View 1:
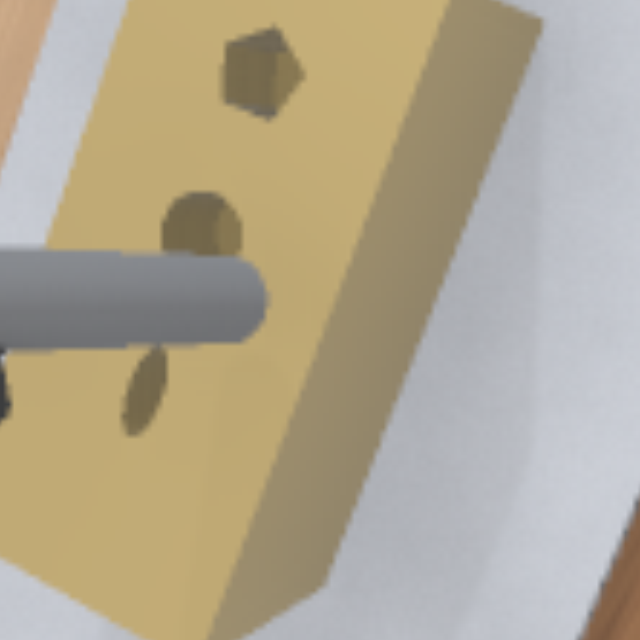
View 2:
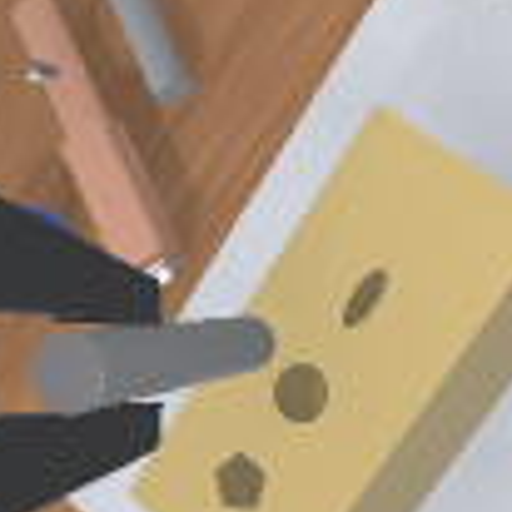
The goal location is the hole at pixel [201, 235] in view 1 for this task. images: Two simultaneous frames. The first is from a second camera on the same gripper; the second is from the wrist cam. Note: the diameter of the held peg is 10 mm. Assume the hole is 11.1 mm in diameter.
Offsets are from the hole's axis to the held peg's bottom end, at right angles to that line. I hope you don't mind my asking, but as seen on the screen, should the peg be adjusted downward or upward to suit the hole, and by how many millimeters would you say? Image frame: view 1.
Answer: Upward, 7.9 mm
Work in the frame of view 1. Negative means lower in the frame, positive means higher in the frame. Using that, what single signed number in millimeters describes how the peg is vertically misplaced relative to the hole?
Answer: -7.9 mm
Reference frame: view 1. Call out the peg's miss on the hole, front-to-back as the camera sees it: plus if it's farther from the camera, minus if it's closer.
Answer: -7.1 mm
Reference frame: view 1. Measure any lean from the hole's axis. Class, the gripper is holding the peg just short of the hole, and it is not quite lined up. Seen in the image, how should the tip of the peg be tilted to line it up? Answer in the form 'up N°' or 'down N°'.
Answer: up 4°
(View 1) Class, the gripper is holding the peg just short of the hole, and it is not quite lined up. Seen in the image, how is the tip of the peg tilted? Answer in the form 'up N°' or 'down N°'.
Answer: down 4°
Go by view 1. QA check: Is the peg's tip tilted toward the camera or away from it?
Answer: The tip is tilted 10° toward the camera.
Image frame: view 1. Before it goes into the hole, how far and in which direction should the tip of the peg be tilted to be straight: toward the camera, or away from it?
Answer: 10° away from the camera
